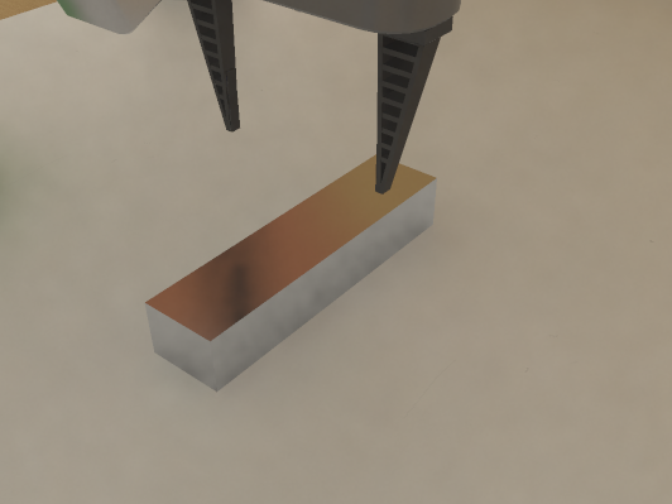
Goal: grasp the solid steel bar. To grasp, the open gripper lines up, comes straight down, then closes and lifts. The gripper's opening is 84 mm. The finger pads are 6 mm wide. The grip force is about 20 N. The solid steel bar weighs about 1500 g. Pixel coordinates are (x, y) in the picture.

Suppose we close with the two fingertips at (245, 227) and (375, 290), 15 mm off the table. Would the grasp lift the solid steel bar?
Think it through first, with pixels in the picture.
Way in: clear.
The fingers overlap it by 14 mm from their tips.
Width at the pads: 40 mm
Once gripped, the pads press on it head-on.
Weight: about 1500 g
Center of mass: (306, 258), 1 mm horizontally from the middle of where it's gripped
The pads can hold that.
Answer: Yes
